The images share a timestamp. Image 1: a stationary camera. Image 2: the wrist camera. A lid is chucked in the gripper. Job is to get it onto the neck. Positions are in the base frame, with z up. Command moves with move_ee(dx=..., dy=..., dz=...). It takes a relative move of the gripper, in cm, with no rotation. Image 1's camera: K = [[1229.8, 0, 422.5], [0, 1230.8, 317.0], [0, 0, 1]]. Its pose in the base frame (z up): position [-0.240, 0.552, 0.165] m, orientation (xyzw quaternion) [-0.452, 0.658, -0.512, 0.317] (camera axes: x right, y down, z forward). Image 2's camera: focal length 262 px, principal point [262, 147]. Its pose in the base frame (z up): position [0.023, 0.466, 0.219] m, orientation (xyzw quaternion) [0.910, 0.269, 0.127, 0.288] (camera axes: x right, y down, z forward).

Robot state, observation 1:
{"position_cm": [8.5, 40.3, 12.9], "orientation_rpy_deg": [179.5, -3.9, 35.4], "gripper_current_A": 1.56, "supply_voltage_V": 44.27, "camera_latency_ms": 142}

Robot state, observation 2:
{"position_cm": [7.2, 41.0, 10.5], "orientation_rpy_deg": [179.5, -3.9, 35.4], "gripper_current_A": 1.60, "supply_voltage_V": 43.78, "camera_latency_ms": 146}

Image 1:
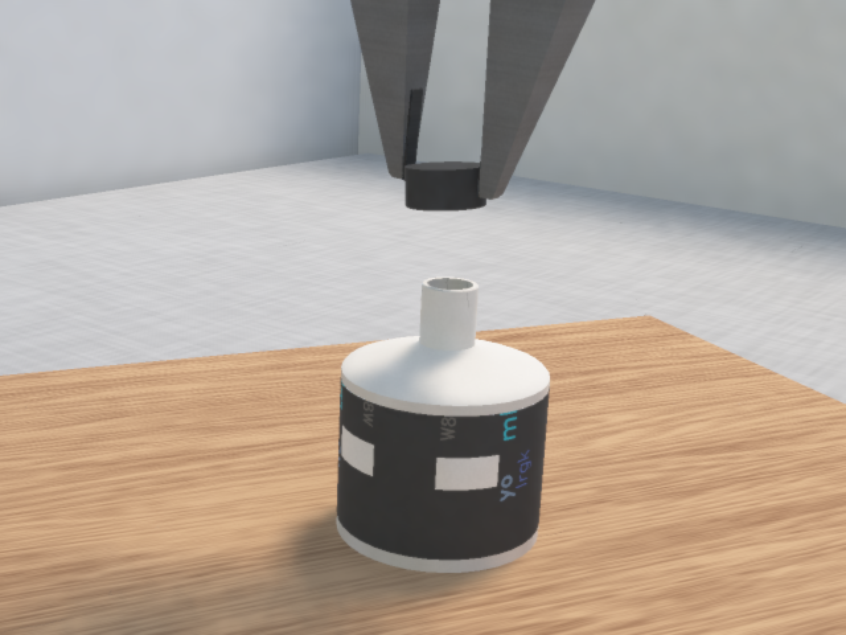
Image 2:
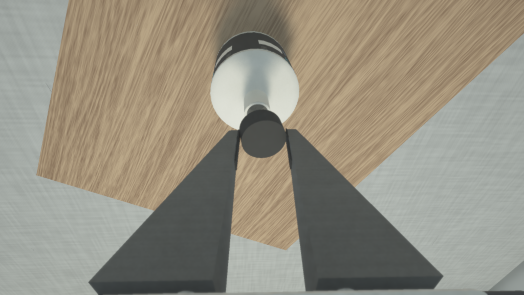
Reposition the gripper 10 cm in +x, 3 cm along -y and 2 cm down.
move_ee(dx=10.0, dy=-3.0, dz=-2.0)
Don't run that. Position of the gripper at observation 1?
[8.5, 40.3, 12.9]
